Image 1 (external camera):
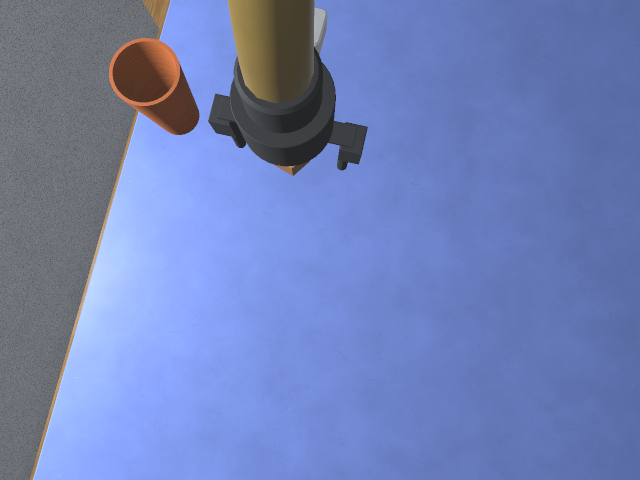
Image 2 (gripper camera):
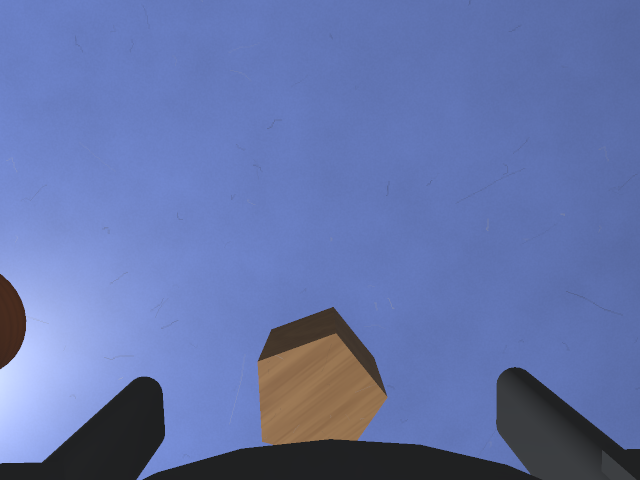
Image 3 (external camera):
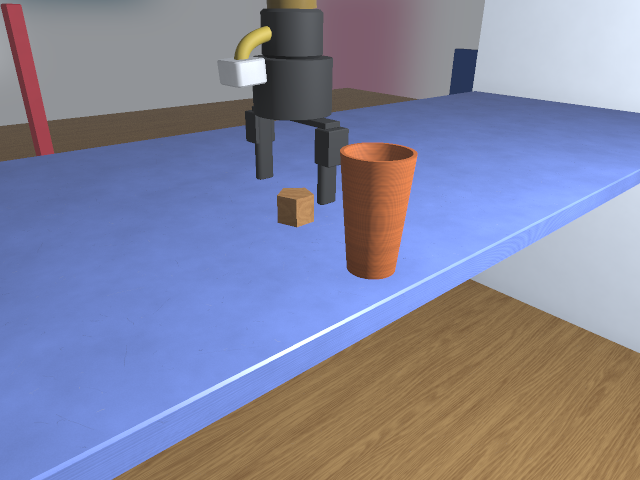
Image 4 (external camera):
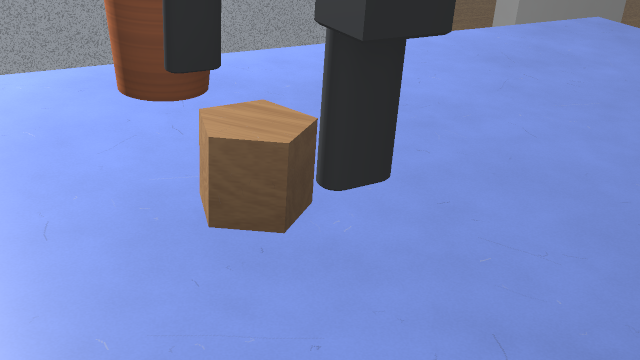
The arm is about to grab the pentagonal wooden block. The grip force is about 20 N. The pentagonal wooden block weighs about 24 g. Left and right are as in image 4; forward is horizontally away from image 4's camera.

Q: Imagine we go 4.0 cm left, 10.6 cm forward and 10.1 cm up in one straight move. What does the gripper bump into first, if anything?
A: The cup
